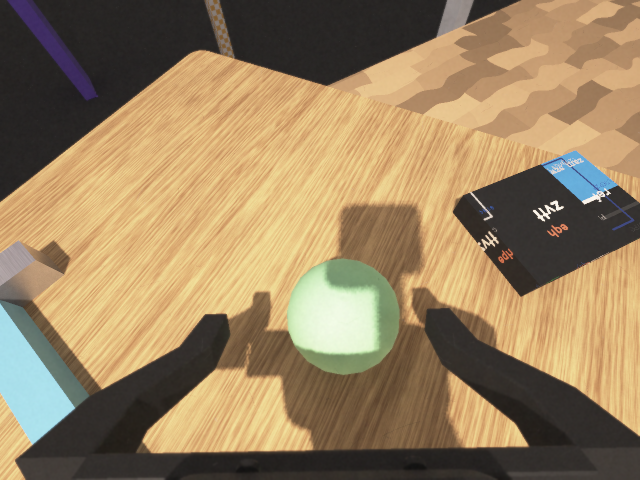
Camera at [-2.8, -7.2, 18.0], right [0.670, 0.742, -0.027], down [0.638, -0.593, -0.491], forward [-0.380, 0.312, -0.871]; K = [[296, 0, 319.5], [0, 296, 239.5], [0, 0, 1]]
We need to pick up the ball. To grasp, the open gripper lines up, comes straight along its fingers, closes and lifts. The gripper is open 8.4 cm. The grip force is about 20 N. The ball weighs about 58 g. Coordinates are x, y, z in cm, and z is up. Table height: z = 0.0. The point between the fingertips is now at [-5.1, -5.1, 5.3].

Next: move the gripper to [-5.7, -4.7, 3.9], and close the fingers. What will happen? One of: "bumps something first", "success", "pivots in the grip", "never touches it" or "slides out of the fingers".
success

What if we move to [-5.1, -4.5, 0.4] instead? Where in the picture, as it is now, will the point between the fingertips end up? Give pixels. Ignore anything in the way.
[335, 336]

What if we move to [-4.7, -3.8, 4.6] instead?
[355, 313]
